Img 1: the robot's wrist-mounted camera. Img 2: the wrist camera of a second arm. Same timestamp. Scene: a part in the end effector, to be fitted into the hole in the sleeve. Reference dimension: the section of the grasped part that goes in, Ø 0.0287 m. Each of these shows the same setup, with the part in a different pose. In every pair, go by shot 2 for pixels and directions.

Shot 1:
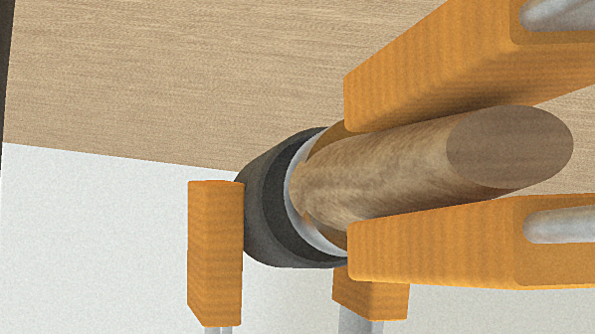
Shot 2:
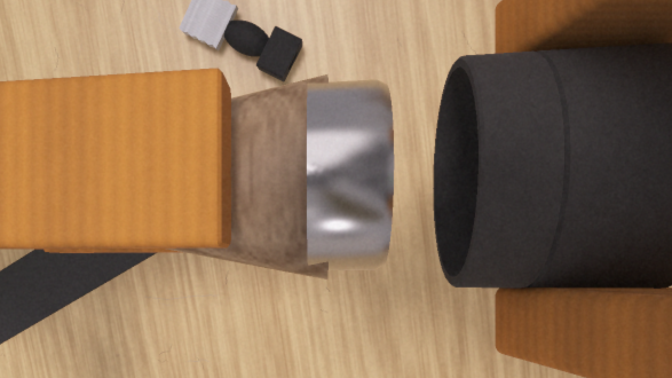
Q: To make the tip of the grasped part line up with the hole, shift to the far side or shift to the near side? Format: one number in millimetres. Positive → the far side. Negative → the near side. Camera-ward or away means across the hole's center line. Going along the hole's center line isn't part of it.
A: 0

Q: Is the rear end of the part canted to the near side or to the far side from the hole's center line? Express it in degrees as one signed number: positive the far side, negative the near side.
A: 0
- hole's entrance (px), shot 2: x=452, y=174
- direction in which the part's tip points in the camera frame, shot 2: [0.98, 0.00, -0.19]

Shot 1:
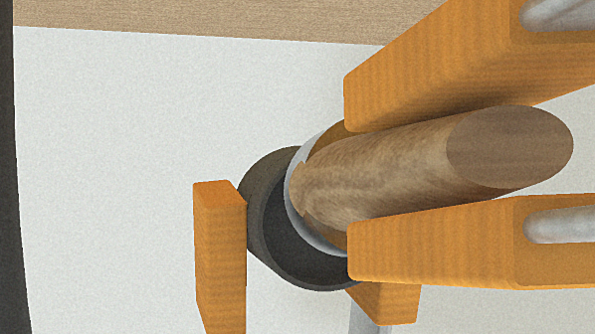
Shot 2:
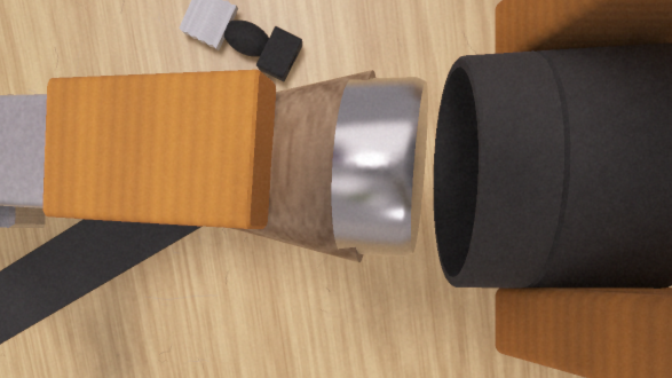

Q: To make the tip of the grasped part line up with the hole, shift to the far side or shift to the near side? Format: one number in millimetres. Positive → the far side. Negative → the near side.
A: -7

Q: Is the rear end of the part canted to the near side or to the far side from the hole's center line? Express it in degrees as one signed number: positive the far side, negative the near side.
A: +12
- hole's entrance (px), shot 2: x=452, y=174
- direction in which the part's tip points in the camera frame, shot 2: [0.92, 0.08, -0.38]
